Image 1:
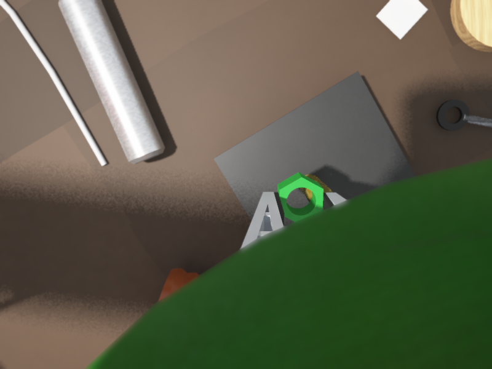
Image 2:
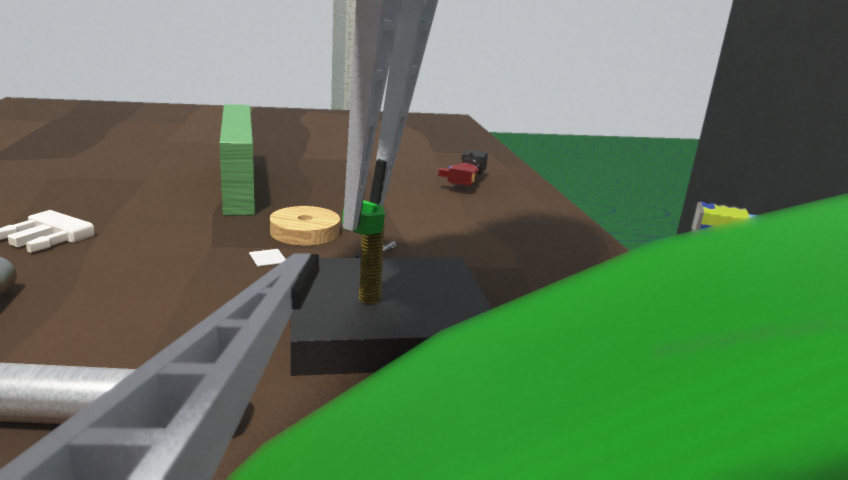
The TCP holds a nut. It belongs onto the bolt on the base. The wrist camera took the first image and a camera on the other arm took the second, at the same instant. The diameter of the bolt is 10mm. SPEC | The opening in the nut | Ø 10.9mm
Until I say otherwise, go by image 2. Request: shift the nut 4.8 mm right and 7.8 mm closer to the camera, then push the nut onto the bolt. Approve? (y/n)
No. That move goes the wrong way. Swing the nut's back end 7° left, pivoting on its leading end. Move the nut 4.8 mm right and 7.8 mm farther from the camera. Then push it straight on.

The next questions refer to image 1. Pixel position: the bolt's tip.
(321, 197)

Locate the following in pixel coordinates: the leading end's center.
(298, 195)

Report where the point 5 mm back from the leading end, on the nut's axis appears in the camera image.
(299, 198)

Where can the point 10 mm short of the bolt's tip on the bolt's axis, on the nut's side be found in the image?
(325, 202)

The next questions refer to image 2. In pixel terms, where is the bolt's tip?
(373, 223)

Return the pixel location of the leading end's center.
(361, 226)

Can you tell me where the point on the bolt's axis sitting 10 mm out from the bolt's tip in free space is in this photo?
(374, 201)

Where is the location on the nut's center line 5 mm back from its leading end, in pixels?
(363, 215)

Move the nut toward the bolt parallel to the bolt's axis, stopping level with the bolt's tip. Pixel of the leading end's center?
(361, 229)

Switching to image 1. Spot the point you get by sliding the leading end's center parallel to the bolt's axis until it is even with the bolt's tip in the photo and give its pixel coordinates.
(297, 194)
